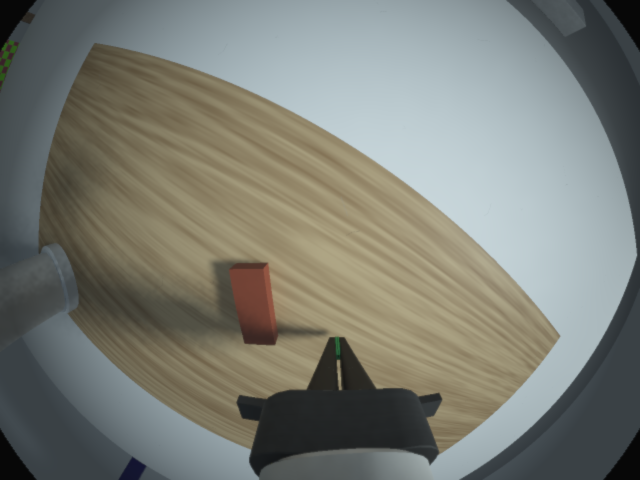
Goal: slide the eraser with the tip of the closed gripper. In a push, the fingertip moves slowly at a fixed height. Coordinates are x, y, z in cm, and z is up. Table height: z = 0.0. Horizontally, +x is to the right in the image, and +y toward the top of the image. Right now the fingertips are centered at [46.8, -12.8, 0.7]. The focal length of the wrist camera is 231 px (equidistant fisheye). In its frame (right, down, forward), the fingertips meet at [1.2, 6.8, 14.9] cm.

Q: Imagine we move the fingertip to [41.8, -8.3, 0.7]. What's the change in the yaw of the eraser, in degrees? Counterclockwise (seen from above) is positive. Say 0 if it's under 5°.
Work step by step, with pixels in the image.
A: The push goes from [336, 339] to [258, 278].
In the image, it goes mostly left.
The center of mass is at [255, 305].
The push's line passes above the center of mass.
Pushing left, above the center of mass, turns it counterclockwise.
Answer: 19
